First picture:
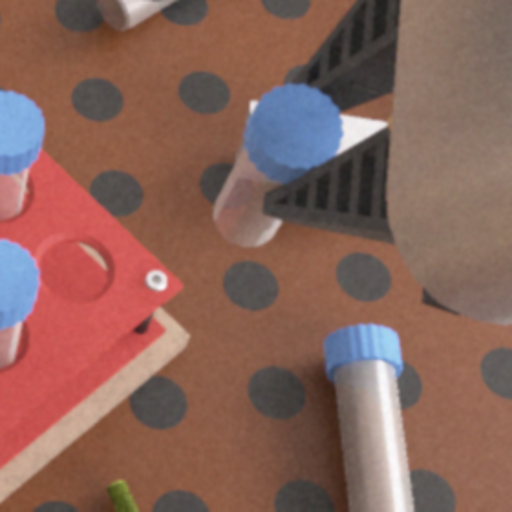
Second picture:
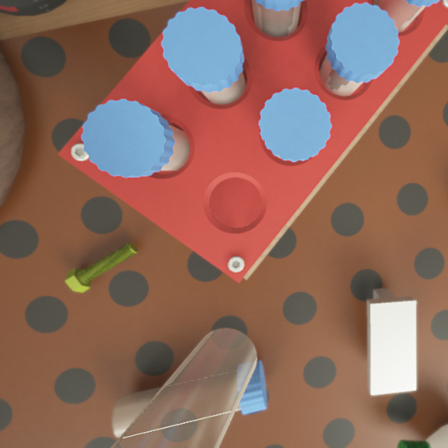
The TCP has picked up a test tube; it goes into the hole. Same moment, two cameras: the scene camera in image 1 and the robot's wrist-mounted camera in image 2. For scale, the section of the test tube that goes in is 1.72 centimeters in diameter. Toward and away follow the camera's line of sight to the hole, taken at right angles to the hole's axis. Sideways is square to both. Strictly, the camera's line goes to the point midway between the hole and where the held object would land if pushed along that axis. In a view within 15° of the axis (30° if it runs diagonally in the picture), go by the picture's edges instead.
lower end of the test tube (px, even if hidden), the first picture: (245, 217)
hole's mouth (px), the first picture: (74, 267)
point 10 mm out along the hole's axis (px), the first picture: (78, 250)
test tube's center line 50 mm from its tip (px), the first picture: (285, 147)
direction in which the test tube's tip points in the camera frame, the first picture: [-0.01, 0.40, 0.91]
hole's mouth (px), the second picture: (235, 203)
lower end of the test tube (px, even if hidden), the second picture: (227, 355)
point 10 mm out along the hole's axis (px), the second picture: (232, 205)
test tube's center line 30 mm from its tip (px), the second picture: (184, 424)
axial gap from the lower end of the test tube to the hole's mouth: 41.3 mm
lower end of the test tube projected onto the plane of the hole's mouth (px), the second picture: (239, 306)
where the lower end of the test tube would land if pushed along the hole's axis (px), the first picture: (215, 290)

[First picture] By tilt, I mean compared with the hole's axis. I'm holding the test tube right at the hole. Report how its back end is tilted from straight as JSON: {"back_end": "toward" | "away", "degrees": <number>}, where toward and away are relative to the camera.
{"back_end": "toward", "degrees": 10}

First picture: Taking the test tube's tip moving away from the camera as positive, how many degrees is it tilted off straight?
10°

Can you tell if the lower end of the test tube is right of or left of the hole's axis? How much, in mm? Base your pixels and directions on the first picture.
right, 39.6 mm
